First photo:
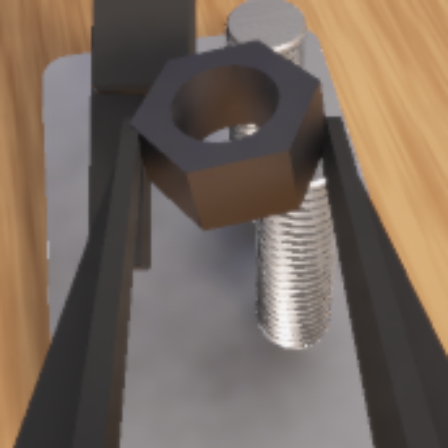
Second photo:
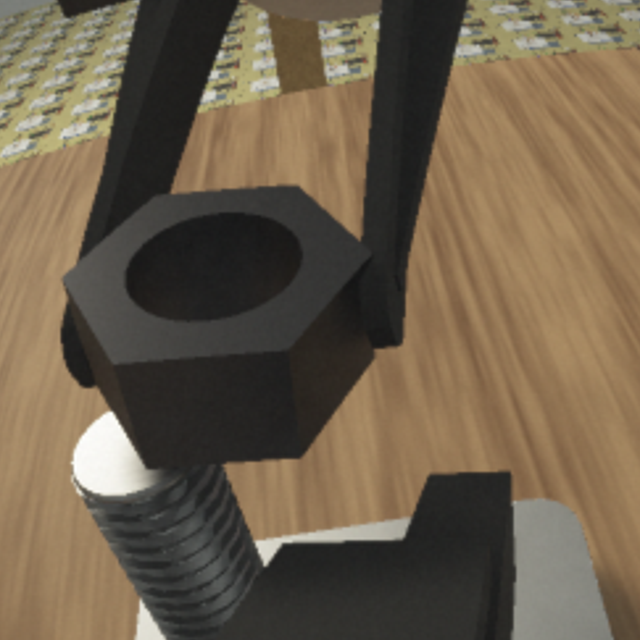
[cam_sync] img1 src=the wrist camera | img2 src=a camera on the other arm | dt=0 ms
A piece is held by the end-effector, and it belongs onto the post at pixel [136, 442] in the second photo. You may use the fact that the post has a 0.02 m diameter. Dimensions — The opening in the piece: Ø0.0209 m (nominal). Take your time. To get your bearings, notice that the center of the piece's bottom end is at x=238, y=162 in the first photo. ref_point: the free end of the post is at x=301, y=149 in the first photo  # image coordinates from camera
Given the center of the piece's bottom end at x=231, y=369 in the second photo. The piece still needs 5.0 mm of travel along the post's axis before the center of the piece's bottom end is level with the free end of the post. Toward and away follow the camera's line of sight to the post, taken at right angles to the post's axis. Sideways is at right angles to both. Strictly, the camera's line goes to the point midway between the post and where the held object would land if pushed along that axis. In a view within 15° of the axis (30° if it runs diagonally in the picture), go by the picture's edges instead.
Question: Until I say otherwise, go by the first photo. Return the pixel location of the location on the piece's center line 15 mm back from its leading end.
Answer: x=226, y=109
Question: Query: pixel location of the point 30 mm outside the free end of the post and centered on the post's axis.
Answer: x=306, y=46
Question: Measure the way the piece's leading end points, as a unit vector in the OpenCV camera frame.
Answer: [0.21, 0.70, 0.69]
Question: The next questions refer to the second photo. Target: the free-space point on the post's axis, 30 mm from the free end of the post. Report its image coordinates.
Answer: x=54, y=247
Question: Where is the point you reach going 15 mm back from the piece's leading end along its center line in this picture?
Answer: x=215, y=276
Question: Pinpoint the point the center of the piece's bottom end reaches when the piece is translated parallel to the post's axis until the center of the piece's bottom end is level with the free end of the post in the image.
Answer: x=240, y=399
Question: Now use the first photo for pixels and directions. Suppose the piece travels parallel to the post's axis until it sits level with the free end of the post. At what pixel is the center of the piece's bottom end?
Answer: x=239, y=177
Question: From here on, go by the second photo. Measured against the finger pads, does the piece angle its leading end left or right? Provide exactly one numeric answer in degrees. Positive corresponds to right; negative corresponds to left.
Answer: -10.7
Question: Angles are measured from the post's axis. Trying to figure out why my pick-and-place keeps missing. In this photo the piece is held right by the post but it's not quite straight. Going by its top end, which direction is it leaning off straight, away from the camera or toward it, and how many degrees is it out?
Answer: Toward the camera, 7.1°
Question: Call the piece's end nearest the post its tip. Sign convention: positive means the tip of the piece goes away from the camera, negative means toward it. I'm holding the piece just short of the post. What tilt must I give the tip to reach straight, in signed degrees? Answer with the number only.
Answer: -7.1
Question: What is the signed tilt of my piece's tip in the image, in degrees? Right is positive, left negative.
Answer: -5.1°
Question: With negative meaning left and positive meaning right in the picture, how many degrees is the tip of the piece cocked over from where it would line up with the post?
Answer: -5.1°
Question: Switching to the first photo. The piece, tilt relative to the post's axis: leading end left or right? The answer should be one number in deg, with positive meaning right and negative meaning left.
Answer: 8.0
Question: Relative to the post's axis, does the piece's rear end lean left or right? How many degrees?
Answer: Left, 8.0°
